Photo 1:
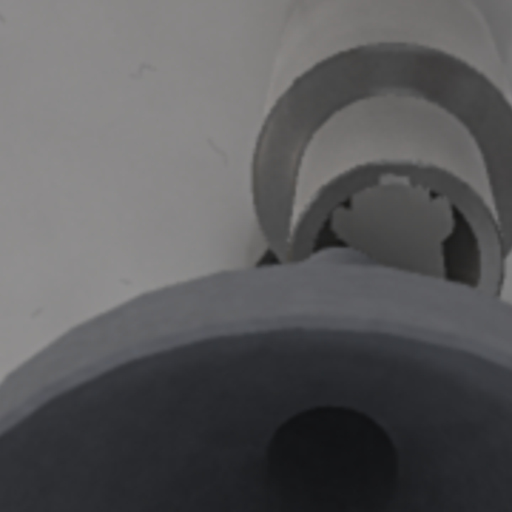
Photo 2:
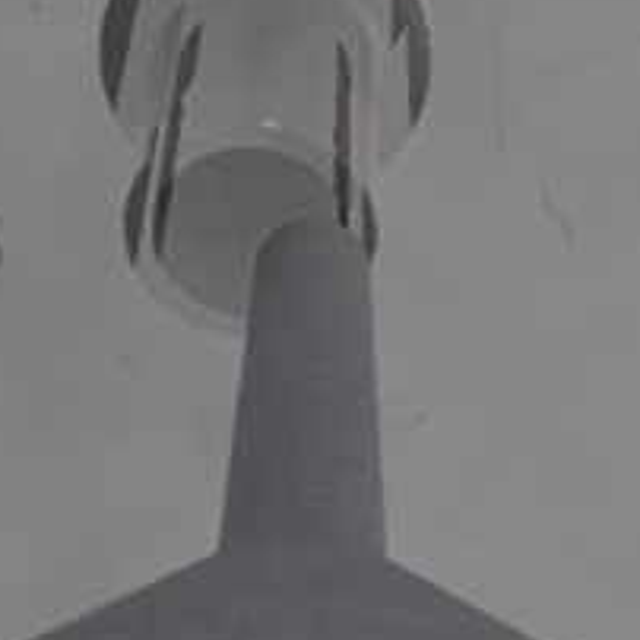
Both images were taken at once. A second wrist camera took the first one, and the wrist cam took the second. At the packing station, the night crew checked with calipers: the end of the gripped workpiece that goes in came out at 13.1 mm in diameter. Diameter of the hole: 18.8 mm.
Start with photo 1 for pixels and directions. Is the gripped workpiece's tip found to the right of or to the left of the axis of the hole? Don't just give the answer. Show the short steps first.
Leading end at [340, 293], hole at [396, 265]
Gap along the axis ≈ 7.3 mm
Pushed straight in, it lands at [340, 273]
Its miss has a component of 55.3 px to the left
Scale that way ≈ 9.04 px/mm
Offset = 55.3 / 9.04 = 6.1 mm
Answer: Left
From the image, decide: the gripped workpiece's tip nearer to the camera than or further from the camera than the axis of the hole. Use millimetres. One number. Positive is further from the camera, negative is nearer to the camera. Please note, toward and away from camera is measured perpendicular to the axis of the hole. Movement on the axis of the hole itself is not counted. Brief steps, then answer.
Photo 1: leading end at [340, 293], hole at [396, 265]
Photo 2: leading end at [312, 267], hole at [250, 234]
Let g be the gap along the axis, d the offset away from photo 1's camera, and s the offset to the right in photo 1
s ≈ -6.1 mm
In photo 1 it looks 2.7 mm out along the axis: 0.3 g + 0.95 d + 0.05 s = 2.7
In photo 2 it looks 2.5 mm out along the axis: 0.51 g - 0.86 d + 0.09 s = 2.5
Solving: g = 7.4 mm, d = 0.8 mm
Answer: 0.8
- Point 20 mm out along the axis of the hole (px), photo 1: [399, 324]
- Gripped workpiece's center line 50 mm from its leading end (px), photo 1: [329, 485]
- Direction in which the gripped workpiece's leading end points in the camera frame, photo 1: [-0.01, -0.26, 0.97]
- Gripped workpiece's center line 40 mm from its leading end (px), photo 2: [303, 537]
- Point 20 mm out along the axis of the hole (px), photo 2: [239, 350]
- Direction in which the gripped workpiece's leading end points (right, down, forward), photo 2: [-0.01, -0.55, 0.84]
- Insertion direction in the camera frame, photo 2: [0.00, -0.55, 0.83]
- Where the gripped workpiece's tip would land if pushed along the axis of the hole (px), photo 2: [314, 227]
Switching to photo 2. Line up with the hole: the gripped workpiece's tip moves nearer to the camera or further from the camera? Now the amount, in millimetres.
Further, 1.3 mm
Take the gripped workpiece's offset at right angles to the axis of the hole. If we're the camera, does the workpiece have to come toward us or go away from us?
away from us
